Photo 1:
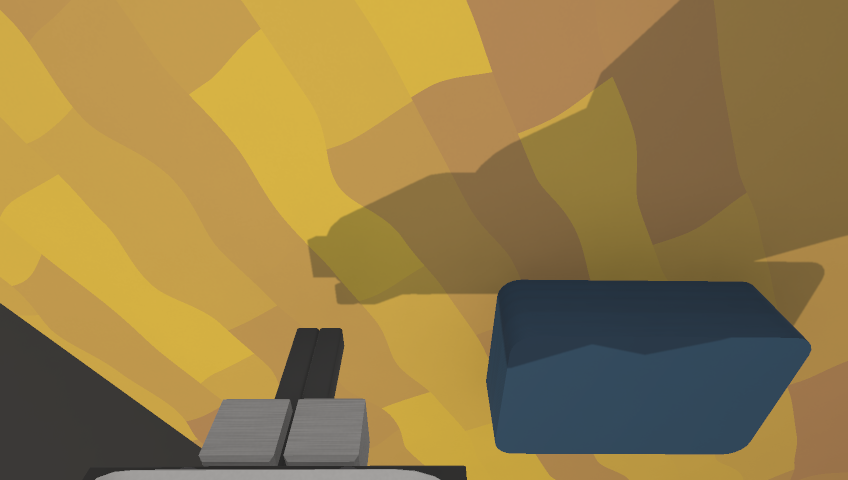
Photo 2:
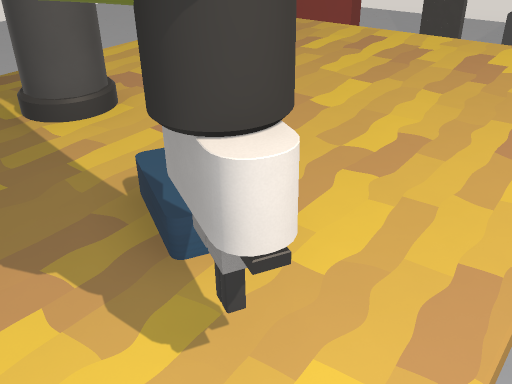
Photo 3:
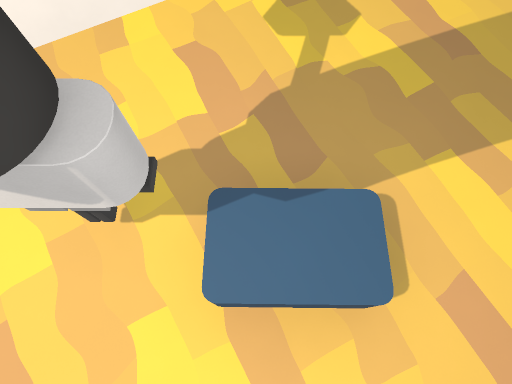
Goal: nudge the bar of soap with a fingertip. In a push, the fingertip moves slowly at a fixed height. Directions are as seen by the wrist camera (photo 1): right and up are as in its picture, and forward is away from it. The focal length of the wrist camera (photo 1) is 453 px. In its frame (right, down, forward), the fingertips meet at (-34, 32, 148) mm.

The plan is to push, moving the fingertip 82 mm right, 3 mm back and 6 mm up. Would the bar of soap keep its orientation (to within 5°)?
No.

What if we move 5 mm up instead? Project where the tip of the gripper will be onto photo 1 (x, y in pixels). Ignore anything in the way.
(320, 323)

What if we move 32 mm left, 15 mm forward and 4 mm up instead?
(240, 317)

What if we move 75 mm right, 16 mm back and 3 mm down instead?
(566, 359)

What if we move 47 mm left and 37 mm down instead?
(176, 452)

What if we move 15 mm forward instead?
(331, 329)

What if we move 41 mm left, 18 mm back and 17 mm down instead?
(162, 409)
